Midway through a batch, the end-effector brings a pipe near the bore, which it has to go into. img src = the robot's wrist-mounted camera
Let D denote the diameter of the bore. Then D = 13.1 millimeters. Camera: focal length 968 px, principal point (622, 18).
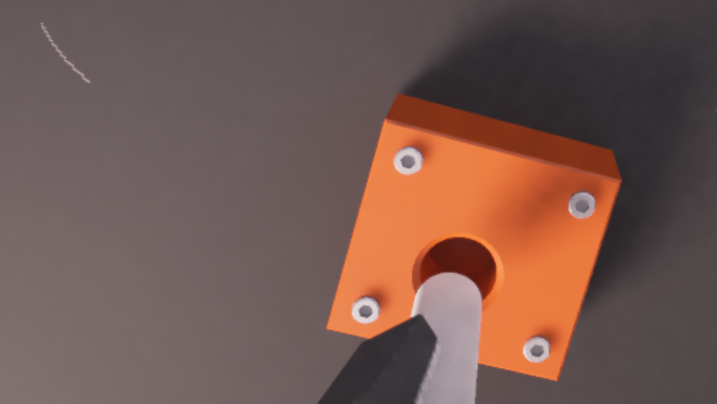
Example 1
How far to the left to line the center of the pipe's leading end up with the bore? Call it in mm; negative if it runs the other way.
-0.9

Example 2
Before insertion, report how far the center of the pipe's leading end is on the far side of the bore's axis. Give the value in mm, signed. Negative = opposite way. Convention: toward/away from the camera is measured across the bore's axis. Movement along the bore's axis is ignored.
0.7

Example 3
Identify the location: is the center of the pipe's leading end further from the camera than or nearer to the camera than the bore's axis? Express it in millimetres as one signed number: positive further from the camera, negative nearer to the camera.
0.7
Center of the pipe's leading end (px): (448, 304)
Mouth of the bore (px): (458, 276)
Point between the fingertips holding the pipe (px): (432, 392)
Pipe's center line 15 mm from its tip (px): (441, 351)
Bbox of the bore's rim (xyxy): [419, 239, 496, 312]
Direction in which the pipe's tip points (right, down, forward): [-0.11, -0.17, 0.98]
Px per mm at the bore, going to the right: 5.9
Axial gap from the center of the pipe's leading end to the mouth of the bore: 9.1 mm
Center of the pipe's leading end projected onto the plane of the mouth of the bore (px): (452, 279)
